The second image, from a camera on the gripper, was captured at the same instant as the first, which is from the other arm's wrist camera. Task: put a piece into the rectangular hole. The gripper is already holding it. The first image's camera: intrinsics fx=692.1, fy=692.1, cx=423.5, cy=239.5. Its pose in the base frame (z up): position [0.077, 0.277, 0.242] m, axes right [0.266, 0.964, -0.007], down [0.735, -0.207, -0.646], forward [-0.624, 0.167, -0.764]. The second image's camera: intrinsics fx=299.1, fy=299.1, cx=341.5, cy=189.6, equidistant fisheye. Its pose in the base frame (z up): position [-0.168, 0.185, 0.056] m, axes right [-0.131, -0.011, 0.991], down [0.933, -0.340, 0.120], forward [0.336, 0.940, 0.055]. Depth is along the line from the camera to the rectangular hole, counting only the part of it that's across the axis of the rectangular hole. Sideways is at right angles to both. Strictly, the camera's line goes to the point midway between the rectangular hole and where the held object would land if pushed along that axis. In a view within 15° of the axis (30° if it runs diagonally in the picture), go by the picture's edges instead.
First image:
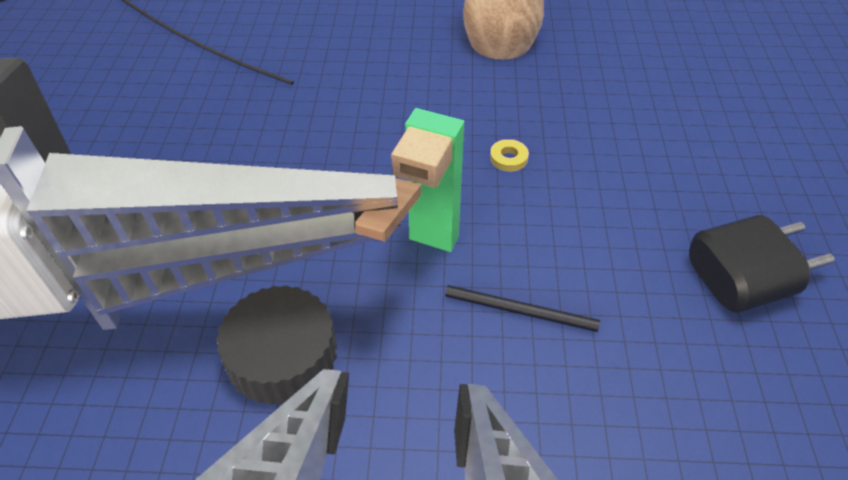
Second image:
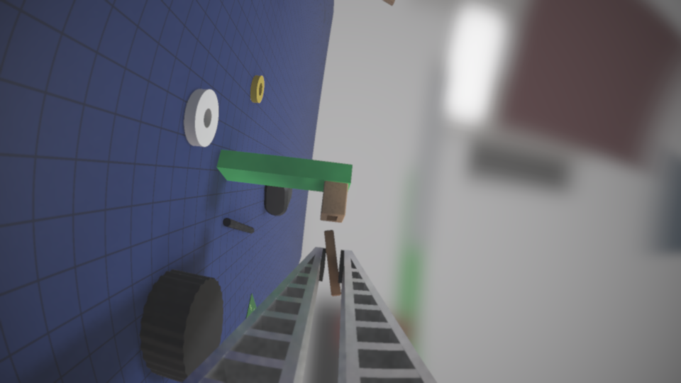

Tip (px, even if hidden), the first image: (408, 185)
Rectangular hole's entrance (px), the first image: (413, 171)
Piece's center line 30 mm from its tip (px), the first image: (372, 229)
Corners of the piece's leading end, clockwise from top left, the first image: (396, 178), (420, 184), (420, 192), (396, 186)
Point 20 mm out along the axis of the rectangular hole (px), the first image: (392, 207)
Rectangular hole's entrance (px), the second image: (331, 218)
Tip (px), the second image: (328, 231)
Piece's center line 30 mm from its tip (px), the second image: (335, 291)
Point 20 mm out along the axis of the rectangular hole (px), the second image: (327, 257)
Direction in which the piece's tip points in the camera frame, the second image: [-0.12, -0.94, 0.31]
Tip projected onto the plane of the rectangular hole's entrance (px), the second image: (330, 218)
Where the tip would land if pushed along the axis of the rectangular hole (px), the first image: (415, 173)
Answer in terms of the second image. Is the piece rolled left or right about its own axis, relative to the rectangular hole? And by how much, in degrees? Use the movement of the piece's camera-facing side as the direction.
Left, 3 degrees
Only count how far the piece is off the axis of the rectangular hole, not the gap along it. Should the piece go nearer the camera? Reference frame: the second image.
Yes
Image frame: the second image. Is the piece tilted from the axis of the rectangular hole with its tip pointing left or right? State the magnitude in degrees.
Left, 12 degrees
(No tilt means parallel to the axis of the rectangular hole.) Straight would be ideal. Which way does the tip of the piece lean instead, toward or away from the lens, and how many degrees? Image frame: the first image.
Away from the lens, 11°
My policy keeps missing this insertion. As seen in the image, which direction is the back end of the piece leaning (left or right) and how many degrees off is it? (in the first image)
Left, 5 degrees
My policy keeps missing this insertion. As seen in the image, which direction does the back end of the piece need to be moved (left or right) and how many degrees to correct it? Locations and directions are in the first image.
Right, 5 degrees
